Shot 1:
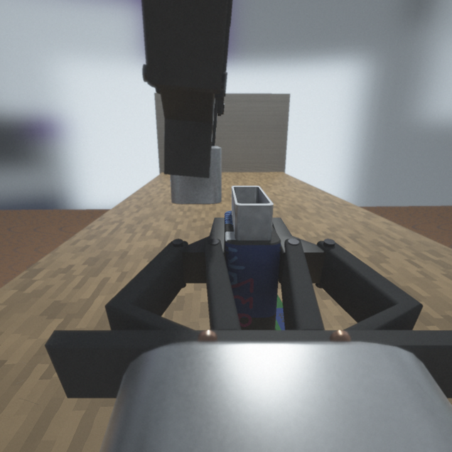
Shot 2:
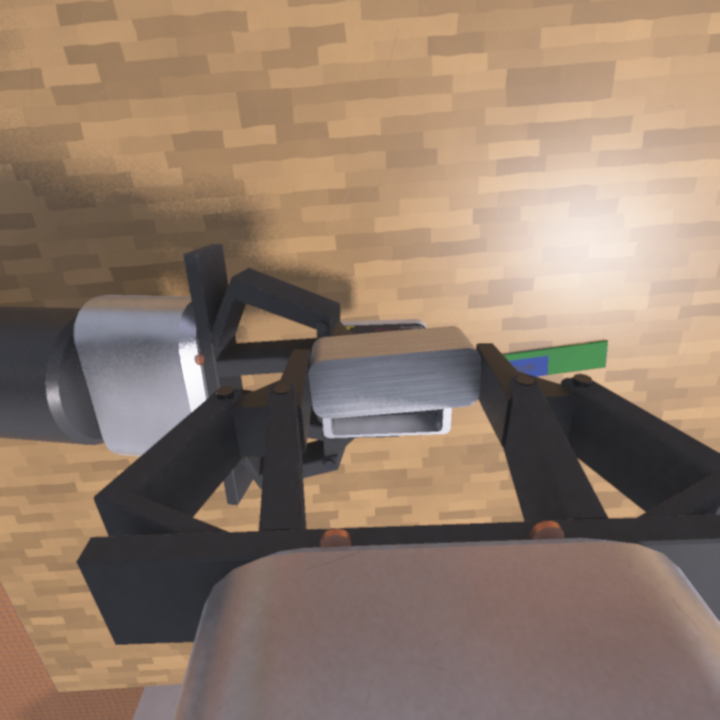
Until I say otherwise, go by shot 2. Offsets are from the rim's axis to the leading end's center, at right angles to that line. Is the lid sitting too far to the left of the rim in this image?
No
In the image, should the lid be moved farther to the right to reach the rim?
No
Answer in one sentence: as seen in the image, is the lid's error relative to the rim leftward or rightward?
Its error is rightward.
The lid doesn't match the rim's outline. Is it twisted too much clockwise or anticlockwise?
anticlockwise
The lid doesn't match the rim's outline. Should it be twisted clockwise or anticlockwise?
clockwise
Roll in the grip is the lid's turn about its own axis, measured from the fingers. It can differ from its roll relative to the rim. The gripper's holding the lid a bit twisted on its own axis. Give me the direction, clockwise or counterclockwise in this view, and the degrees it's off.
Counterclockwise, 3°
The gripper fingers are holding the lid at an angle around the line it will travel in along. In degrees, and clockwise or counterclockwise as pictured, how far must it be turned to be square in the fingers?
3 degrees, clockwise
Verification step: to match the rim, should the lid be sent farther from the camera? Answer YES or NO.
YES
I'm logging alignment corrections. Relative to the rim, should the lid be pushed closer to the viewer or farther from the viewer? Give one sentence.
It should be pushed farther from the viewer.
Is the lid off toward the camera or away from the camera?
toward the camera
